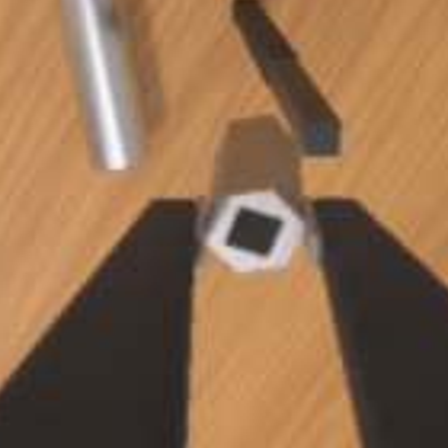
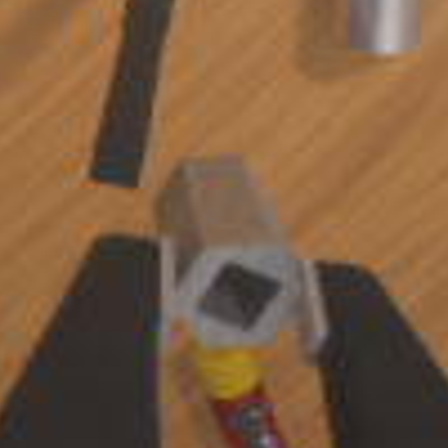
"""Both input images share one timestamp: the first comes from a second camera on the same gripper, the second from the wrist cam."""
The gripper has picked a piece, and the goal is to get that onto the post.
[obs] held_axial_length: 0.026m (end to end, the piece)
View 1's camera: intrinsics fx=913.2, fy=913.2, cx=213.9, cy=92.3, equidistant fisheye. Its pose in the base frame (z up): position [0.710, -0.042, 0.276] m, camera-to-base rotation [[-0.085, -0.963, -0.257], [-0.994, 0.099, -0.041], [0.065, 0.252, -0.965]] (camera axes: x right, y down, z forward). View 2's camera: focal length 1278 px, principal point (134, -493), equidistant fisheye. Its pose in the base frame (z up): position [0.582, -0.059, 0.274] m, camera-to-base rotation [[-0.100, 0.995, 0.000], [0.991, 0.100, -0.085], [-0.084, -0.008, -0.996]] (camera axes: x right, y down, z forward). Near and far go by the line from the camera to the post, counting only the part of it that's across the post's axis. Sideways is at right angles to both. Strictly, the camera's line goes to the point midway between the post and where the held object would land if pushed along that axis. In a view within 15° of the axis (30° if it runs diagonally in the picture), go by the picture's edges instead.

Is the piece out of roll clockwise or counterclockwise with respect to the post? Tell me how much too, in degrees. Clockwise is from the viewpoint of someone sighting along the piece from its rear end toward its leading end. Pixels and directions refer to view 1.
Clockwise, 19 deg
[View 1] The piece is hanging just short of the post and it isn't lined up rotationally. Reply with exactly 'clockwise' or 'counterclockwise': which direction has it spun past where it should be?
clockwise
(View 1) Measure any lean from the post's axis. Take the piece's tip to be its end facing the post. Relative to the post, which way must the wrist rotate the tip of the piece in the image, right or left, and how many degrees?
Left, 10 degrees
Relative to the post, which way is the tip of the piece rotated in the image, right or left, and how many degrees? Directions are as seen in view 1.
Right, 10 degrees
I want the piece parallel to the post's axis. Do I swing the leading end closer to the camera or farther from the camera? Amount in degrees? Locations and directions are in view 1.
Farther, 4 deg
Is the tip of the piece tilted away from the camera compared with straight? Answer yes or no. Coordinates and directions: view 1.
no
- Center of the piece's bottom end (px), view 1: (256, 150)
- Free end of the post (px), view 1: (322, 138)
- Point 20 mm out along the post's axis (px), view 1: (346, 179)
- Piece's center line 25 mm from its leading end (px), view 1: (254, 230)
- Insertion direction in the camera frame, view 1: [-0.07, -0.25, 0.97]
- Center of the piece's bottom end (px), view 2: (209, 200)
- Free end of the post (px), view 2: (116, 164)
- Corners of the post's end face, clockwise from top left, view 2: (95, 138), (146, 148), (137, 190), (86, 180)
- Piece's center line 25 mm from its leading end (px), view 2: (237, 294)
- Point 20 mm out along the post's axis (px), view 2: (98, 249)
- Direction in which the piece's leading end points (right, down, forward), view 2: [-0.06, 0.12, 0.99]
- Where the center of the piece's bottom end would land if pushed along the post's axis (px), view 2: (210, 181)
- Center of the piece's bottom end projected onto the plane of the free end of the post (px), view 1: (253, 141)
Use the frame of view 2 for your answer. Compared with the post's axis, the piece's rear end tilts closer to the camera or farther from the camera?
Closer
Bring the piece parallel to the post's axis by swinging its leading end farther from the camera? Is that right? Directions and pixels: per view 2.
No
